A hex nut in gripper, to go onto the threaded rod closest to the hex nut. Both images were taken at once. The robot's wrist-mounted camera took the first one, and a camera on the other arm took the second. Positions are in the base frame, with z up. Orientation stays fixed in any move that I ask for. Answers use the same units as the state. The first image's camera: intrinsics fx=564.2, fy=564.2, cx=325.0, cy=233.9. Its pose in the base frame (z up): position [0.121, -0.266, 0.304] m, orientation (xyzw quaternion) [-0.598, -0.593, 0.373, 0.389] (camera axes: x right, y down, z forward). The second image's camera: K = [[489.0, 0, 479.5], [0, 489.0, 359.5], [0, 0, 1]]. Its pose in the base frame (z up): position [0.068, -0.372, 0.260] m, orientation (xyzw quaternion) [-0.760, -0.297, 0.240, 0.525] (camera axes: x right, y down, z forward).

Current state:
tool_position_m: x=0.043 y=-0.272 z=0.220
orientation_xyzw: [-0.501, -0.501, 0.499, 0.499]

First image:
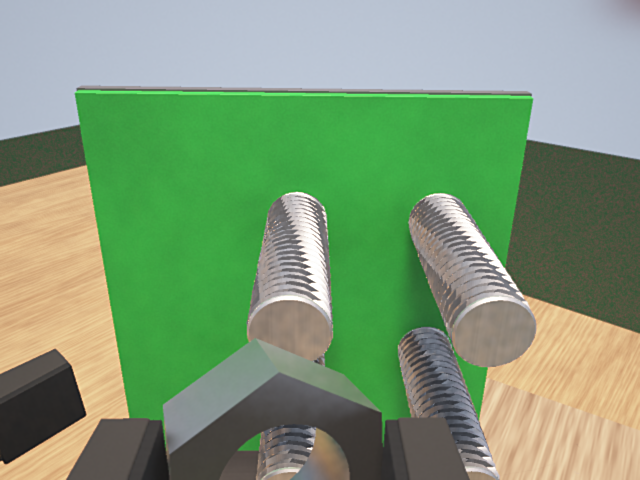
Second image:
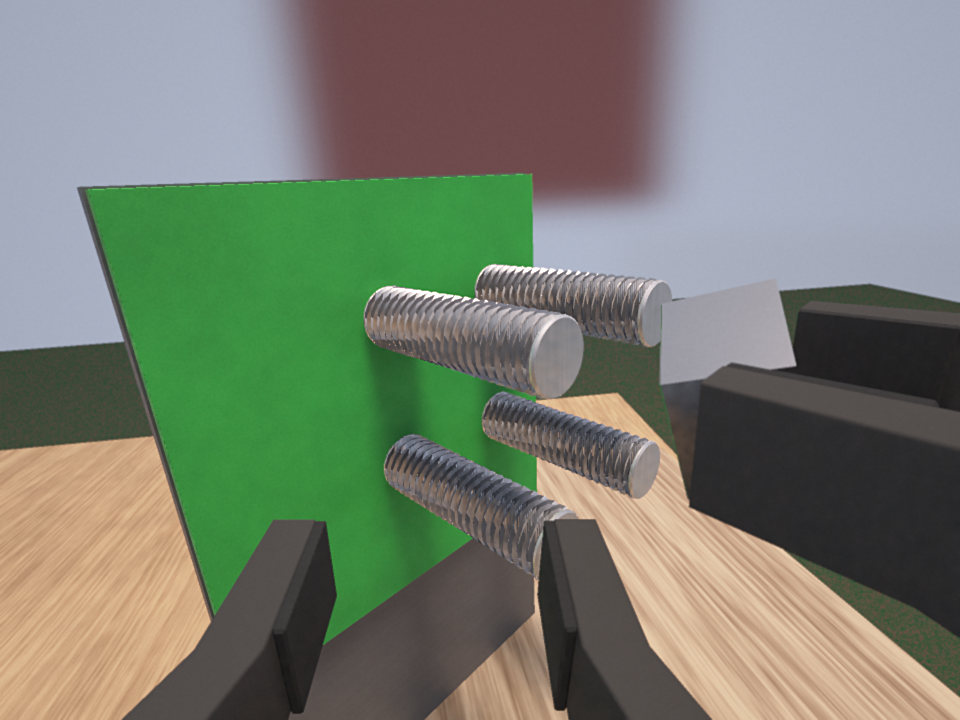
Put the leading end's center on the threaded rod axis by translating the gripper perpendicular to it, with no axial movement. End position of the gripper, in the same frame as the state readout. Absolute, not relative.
x=0.043 y=-0.267 z=0.222
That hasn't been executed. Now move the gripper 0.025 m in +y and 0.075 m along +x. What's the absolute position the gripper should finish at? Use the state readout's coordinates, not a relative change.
x=0.118 y=-0.247 z=0.220
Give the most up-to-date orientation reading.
[-0.501, -0.501, 0.499, 0.499]
